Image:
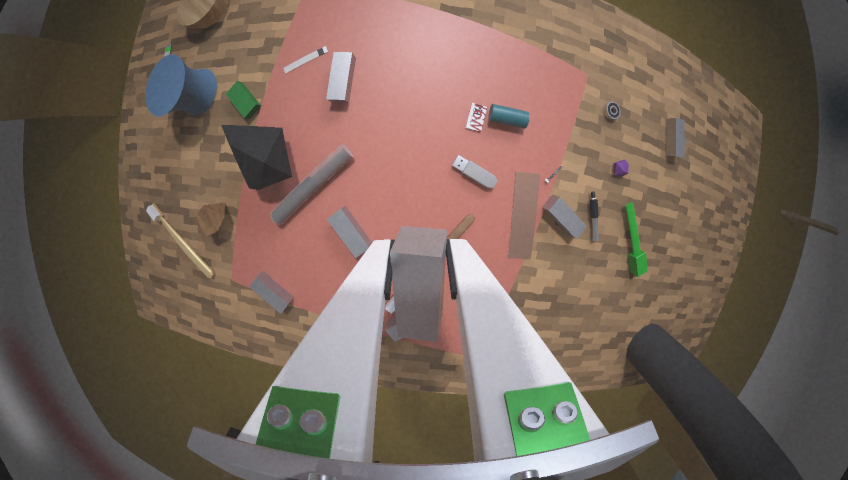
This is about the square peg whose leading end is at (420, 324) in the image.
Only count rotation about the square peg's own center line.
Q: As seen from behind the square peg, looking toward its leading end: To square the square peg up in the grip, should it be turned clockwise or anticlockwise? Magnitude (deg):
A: Anticlockwise, 10.4 degrees

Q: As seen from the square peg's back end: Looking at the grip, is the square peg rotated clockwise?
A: Yes

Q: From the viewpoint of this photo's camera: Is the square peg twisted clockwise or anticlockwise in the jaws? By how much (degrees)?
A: Clockwise, 10.4 degrees
